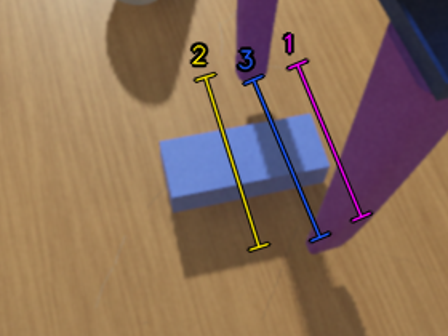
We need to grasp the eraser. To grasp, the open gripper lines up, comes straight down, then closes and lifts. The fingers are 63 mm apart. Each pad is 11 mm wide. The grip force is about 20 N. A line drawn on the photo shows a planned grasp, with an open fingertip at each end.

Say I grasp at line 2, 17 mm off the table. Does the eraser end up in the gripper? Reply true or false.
false
